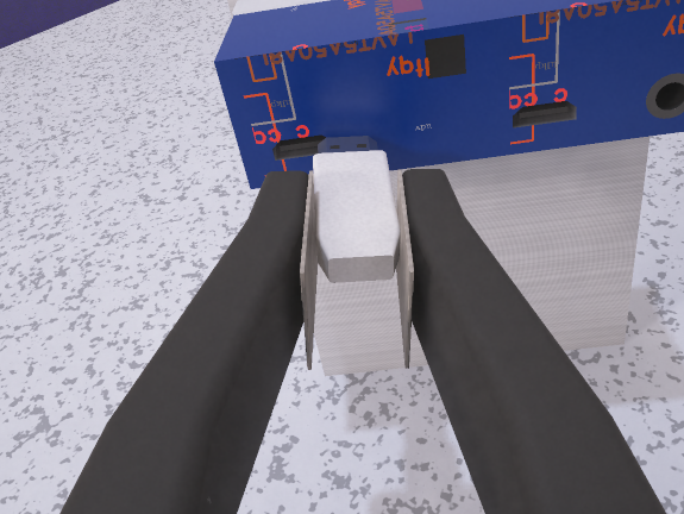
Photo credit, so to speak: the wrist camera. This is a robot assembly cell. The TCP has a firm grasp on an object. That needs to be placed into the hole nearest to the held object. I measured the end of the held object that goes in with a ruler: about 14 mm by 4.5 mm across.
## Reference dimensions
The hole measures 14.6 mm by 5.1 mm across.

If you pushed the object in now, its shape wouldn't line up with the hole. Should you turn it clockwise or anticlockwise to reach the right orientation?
Turn it anticlockwise.
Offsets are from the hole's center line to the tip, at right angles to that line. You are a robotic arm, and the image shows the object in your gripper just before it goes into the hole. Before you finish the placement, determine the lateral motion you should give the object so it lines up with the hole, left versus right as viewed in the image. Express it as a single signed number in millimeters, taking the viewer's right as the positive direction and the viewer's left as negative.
-10.5 mm
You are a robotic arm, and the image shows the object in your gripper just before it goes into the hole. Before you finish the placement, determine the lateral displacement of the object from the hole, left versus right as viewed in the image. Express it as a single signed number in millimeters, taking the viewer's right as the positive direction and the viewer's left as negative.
+10.5 mm
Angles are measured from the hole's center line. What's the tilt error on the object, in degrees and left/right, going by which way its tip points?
4° left
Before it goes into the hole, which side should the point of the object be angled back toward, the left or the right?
It should be angled back toward the right.
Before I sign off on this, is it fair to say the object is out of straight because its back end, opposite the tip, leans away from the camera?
Yes
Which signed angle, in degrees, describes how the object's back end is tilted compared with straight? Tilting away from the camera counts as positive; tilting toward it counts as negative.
+6°
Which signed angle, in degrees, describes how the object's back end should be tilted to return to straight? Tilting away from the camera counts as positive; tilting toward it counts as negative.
-6°
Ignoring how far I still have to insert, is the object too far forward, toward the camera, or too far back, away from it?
It's too far forward.
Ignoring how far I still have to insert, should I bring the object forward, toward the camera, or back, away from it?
I should bring it back.
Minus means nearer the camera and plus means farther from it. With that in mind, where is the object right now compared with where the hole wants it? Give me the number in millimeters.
-2.1 mm
